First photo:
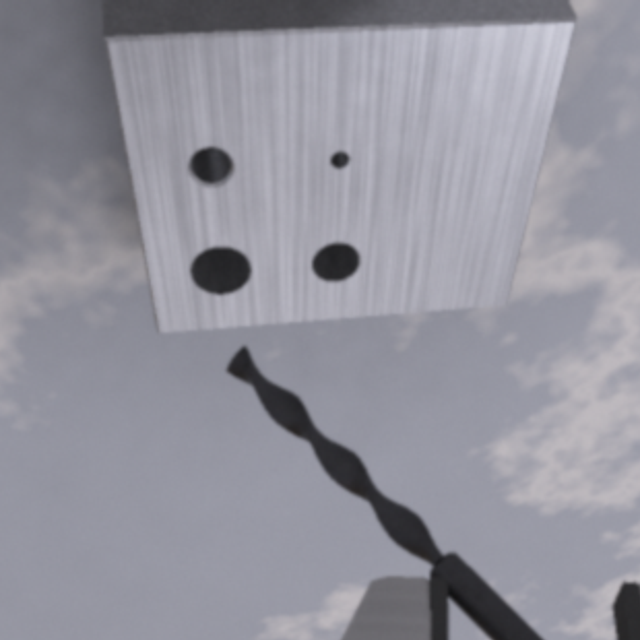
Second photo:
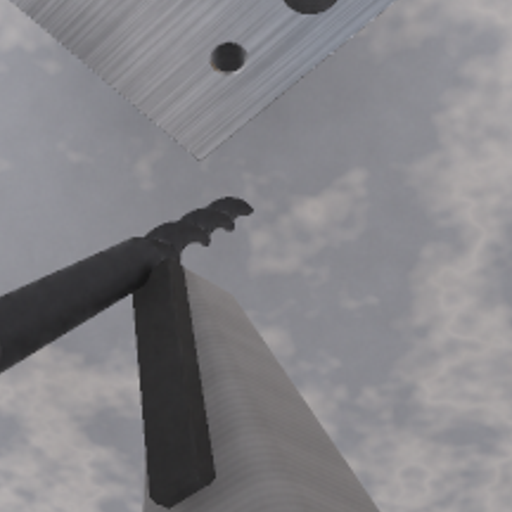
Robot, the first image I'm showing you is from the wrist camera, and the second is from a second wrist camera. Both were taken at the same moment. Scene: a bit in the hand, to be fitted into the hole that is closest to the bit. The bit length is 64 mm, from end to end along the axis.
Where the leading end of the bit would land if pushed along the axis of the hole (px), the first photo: [209, 155]
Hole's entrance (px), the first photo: [211, 167]
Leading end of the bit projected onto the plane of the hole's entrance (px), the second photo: [221, 66]

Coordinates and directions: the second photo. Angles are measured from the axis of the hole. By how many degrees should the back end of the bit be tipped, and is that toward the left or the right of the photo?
15°, toward the right.

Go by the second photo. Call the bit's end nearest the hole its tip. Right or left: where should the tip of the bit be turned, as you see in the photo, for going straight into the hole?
left
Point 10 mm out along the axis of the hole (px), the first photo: [217, 213]
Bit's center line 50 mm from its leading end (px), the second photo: [70, 296]
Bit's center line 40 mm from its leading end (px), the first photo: [470, 593]
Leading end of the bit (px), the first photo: [236, 358]

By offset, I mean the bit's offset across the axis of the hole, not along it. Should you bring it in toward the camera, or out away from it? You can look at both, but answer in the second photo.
In toward the camera
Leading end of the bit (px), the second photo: [238, 208]
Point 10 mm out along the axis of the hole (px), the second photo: [232, 87]
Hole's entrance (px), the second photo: [228, 58]

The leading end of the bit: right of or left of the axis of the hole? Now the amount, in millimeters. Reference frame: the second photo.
Left, 1.5 mm

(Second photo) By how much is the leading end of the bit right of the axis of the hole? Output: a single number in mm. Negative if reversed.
-1.5

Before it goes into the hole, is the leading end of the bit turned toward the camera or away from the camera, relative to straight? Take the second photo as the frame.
away

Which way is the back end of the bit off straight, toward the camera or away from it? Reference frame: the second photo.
Toward the camera, by 31°.

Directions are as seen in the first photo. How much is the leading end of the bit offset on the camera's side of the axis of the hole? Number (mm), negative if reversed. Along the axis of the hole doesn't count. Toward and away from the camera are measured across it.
1.9
